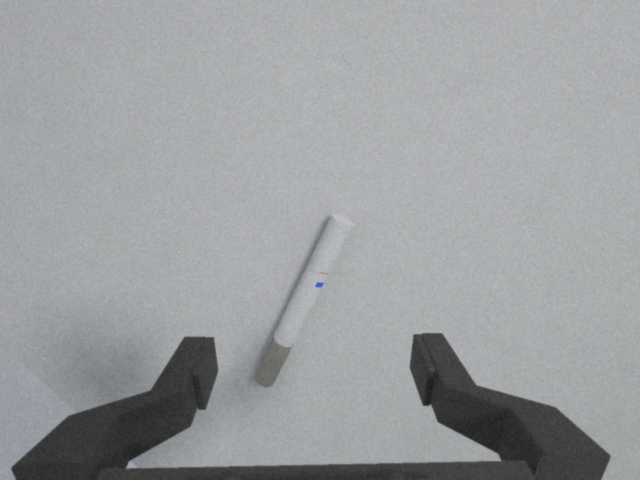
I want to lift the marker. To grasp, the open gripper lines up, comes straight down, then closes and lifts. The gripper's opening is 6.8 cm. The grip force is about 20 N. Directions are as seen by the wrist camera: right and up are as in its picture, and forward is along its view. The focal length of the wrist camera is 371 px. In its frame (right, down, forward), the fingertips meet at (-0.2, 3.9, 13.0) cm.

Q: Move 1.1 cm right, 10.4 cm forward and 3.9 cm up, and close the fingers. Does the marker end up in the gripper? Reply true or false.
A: false
